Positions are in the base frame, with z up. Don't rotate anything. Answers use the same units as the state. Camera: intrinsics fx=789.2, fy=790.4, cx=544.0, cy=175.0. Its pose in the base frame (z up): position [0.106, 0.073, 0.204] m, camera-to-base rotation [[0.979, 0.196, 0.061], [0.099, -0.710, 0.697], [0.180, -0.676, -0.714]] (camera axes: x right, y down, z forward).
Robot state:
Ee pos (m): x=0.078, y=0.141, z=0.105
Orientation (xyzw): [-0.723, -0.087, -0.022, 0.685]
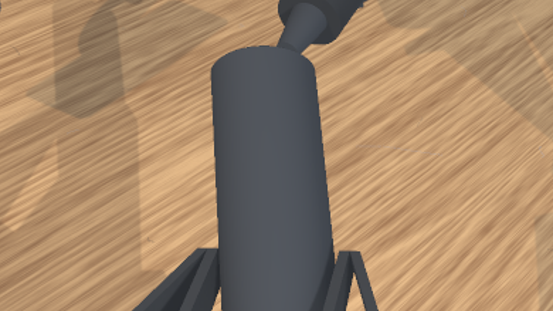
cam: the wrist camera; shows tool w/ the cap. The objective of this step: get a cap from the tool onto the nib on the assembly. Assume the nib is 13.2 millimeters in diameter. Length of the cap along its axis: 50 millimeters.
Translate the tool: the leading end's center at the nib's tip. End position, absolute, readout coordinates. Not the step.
x=0.079, y=0.150, z=0.103
